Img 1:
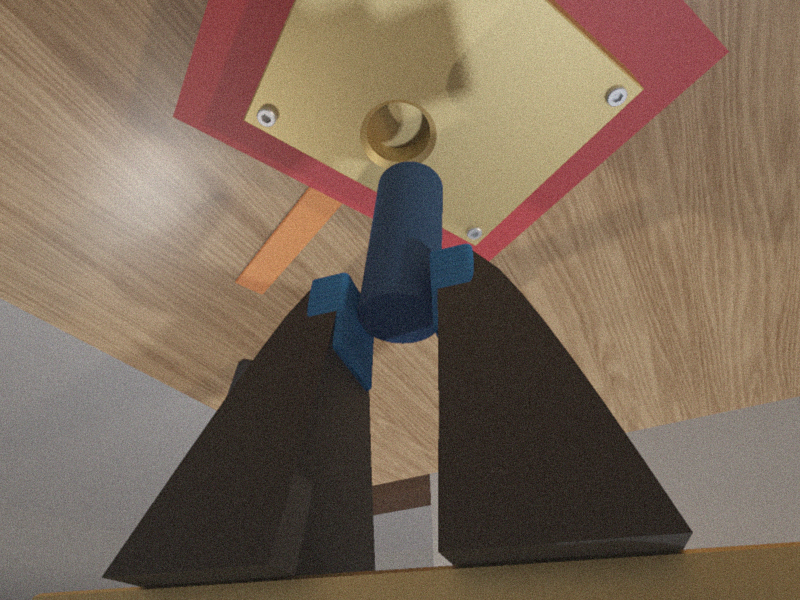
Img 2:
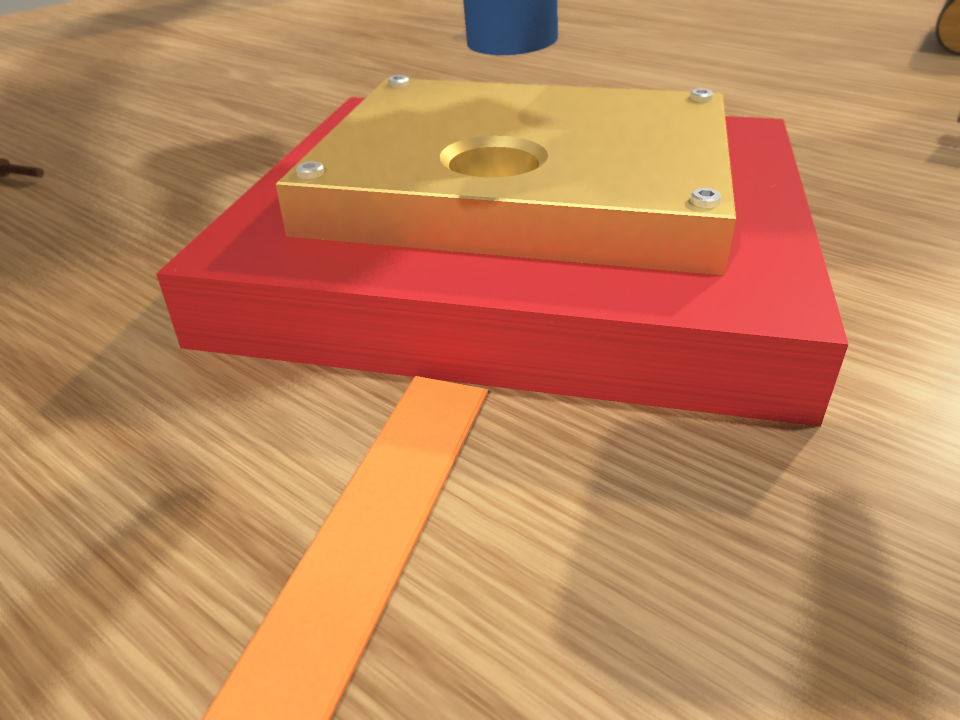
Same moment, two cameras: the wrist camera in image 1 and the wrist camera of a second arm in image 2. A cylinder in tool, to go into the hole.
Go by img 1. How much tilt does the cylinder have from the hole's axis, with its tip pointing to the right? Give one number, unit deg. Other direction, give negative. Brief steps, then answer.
Tip at (410, 189)
30 mm back along its center line: (403, 268)
If it were straight, that would be at (412, 266)
The difference has a component of 9.1 px to the left
At about 4.26 px/mm, that's 9.1 / 4.26 = 2.1 mm
Its back end leans asin(2.1 / 30) = 4° that way, so its tip points to the right
=> 4
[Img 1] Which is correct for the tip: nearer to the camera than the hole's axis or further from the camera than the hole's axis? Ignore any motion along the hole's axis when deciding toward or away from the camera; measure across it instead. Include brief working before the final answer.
Img 1: tip at (410, 189), hole at (398, 137)
Img 2: tip at (512, 40), hole at (493, 155)
Let g be the gap along the axis, d the offset away from img 1's camera, and s the offset to the right in img 1
s ≈ 3.4 mm
In img 1 it looks 13.7 mm out along the axis: 0.5 g + 0.87 d - 0.02 s = 13.7
In img 2 it looks 22.0 mm out along the axis: 0.93 g - 0.34 d + 0.14 s = 22.0
Solving: g = 23.9 mm, d = 2.1 mm
=> Further
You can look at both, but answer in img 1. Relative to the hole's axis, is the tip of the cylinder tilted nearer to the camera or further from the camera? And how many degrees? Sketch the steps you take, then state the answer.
Tip at (410, 189)
30 mm back along its center line: (403, 268)
If it were straight, that would be at (412, 266)
The difference has a component of 2.1 px further from the camera
At about 3.0 px/mm, that's 2.1 / 3.0 = 0.7 mm
Its back end leans asin(0.7 / 30) = 1° that way, so its tip points nearer to the camera
=> 1° nearer
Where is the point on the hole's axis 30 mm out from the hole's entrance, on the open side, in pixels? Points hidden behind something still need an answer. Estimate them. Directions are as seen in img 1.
(398, 196)
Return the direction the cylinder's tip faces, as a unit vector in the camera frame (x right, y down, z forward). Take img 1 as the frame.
[0.07, -0.77, 0.63]
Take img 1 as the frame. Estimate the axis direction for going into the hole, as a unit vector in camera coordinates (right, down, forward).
[0.00, -0.76, 0.65]
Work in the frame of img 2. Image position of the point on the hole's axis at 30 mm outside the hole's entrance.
(492, 6)
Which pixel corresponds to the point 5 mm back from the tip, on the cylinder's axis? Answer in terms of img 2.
(510, 13)
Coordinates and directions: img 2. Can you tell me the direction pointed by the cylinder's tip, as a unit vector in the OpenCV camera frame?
[0.08, 0.77, 0.64]
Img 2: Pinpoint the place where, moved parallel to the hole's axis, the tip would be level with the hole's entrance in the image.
(511, 156)
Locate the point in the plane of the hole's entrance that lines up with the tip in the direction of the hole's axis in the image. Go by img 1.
(409, 143)
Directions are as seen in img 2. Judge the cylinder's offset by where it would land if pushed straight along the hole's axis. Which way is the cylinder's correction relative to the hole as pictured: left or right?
Left
